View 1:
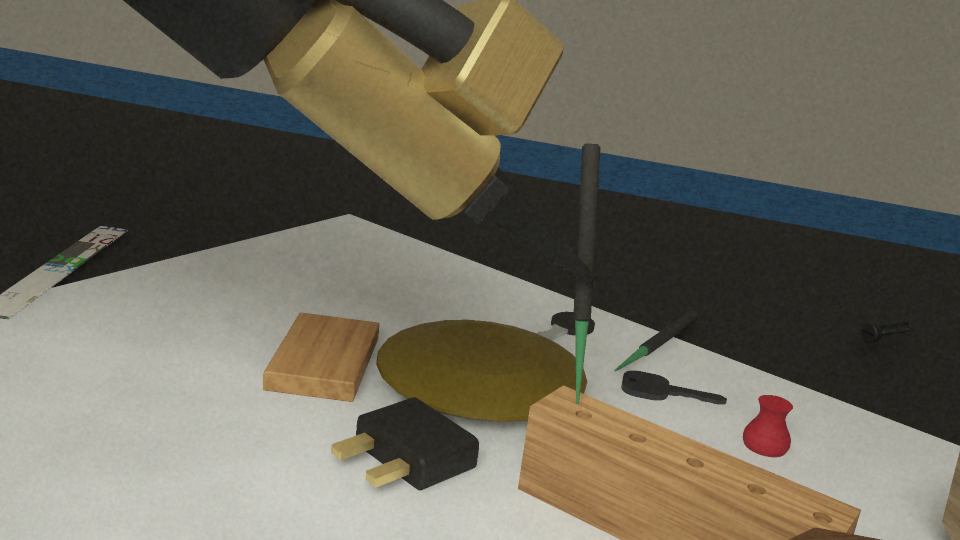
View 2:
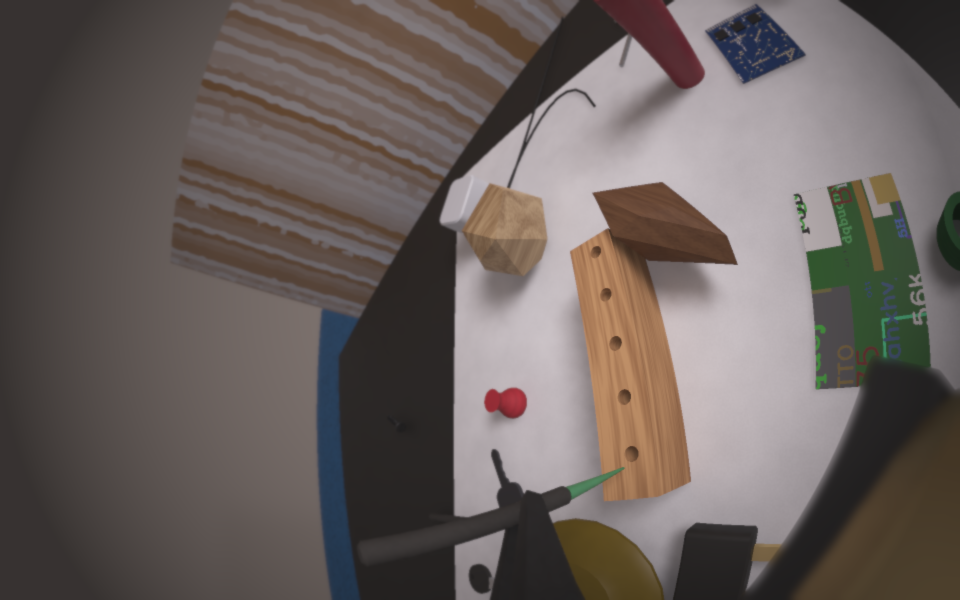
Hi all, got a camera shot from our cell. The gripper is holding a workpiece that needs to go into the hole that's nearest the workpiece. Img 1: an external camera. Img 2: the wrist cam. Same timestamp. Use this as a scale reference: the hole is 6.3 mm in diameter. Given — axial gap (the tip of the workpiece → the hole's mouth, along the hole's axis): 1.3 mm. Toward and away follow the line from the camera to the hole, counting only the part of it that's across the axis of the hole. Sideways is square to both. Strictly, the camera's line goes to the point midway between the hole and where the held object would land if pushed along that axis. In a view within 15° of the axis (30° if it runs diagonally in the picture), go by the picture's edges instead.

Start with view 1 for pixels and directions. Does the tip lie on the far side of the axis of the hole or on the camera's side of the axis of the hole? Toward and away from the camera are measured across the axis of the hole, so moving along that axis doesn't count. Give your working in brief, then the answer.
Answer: View 1: tip at [577, 403], hole at [583, 414]
View 2: tip at [623, 468], hole at [631, 453]
Let g be the gap along the axis, d the offset away from view 1's camera, and s the offset to the right in view 1
s ≈ -3.0 mm
In view 1 it looks 3.6 mm out along the axis: 0.88 g + 0.47 d = 3.6
In view 2 it looks 3.5 mm out along the axis: 0.48 g + 0.79 d + 0.39 s = 3.5
Solving: g = 1.4 mm, d = 5.1 mm
So: Far side
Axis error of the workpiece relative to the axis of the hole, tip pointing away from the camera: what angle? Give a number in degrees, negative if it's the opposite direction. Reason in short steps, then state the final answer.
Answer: If it were straight, the workpiece would be seen about 62° from end-on
It's seen about 72° from end-on
Its rear end leans 72 - 62 = 10° away from the camera, so its tip points towards the camera
So: -10
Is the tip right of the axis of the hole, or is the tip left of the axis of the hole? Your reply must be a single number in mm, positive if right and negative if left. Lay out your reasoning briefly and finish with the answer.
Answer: Tip at [577, 403], hole at [583, 414]
Gap along the axis ≈ 1.3 mm
Pushed straight in, it lands at [576, 406]
Its miss has a component of 8.1 px left
Scale that way ≈ 2.67 px/mm
Offset = 8.1 / 2.67 = 3.0 mm
So: -3.0
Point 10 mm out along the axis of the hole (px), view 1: [587, 391]
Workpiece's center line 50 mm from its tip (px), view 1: [584, 274]
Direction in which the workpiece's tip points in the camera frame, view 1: [-0.04, 0.98, 0.18]
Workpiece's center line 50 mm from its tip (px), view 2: [524, 510]
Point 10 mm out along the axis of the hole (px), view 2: [618, 455]
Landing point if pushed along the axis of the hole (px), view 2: [625, 467]
